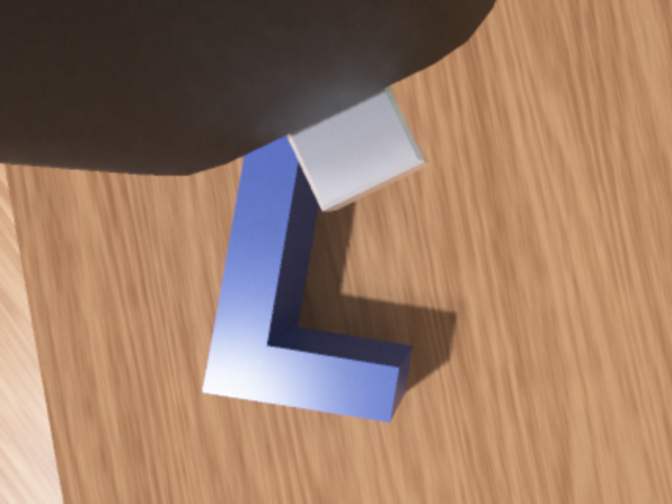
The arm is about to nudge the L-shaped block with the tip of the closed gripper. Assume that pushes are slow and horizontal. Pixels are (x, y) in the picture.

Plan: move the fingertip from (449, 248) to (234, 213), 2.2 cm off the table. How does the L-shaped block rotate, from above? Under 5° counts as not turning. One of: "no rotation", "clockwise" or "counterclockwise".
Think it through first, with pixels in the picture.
In the picture, it goes mostly left.
The center of mass is at (294, 277). Projected to the push's height, it's at (286, 280).
The push's line passes above the center of mass.
Pushing left, above the center of mass, turns it counterclockwise.
Answer: counterclockwise
